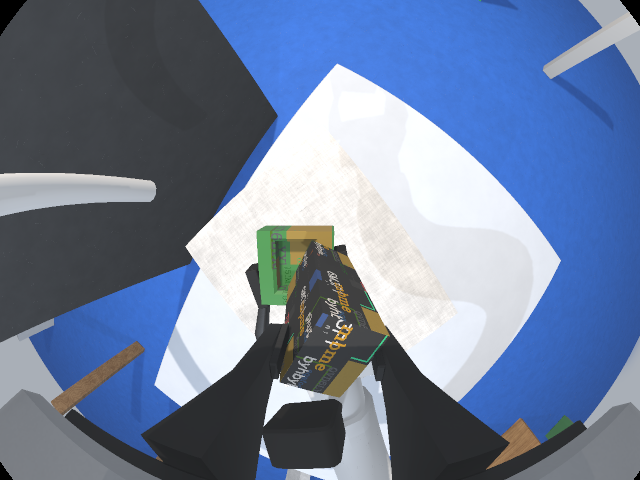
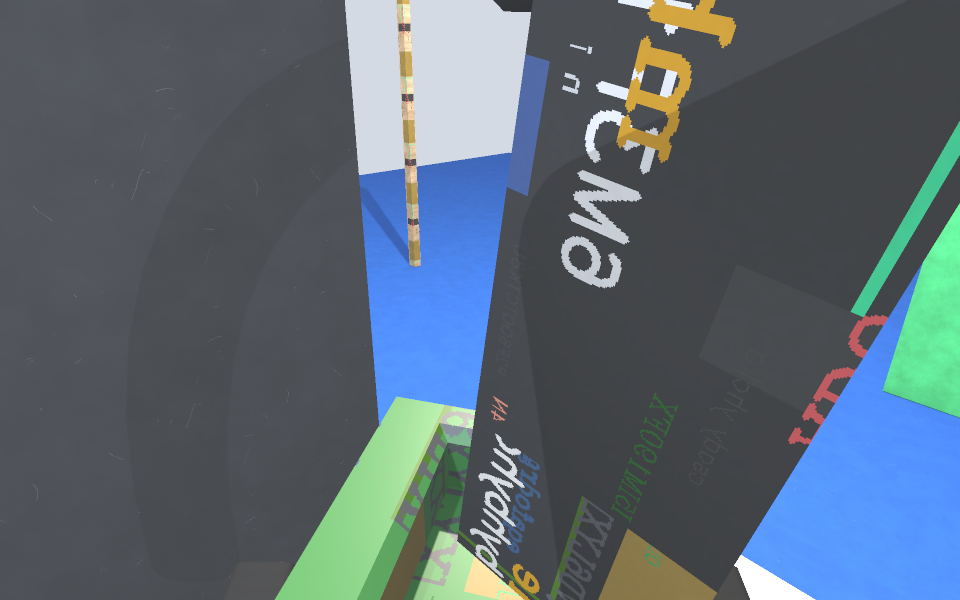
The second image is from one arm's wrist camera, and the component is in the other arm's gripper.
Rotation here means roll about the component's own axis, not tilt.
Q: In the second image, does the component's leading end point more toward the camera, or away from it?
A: Away
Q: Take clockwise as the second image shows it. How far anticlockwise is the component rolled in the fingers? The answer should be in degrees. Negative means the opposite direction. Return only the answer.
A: -27
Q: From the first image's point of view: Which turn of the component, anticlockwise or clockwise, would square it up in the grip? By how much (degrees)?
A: 27 degrees anticlockwise
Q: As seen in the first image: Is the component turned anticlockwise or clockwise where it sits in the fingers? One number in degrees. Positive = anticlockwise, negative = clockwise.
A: -27
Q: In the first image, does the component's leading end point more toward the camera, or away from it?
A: Away
